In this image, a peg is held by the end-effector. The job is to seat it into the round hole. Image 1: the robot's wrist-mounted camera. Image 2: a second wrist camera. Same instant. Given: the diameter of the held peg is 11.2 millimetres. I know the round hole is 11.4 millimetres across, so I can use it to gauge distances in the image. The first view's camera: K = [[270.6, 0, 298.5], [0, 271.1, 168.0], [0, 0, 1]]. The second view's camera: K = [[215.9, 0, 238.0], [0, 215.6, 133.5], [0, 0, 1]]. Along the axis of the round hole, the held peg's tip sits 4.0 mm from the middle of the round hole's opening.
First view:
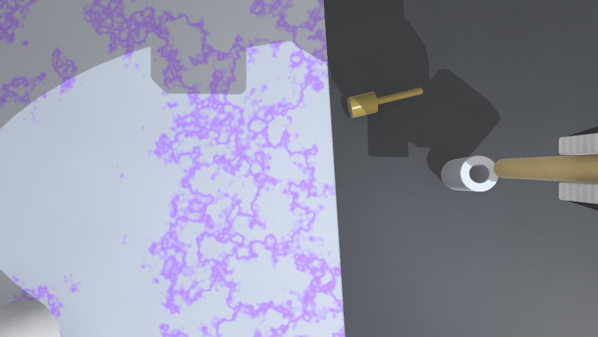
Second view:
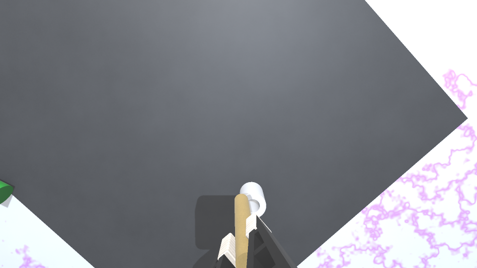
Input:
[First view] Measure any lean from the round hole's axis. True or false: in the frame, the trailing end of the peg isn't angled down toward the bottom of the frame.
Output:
False

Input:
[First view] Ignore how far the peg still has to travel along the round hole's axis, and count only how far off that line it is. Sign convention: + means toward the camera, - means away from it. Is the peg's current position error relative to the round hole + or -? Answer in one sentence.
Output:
The error is -.

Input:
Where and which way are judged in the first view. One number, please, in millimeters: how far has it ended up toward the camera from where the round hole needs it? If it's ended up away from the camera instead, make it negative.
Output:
-11.5 mm
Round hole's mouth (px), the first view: (479,173)
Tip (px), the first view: (503,168)
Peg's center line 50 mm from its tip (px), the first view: (583,168)
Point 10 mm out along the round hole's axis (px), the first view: (489,172)
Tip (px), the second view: (241,200)
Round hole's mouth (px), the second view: (252,206)
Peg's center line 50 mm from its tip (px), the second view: (244,234)
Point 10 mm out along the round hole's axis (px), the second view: (253,212)
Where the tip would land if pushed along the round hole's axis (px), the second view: (241,198)
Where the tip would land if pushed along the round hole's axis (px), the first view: (499,168)
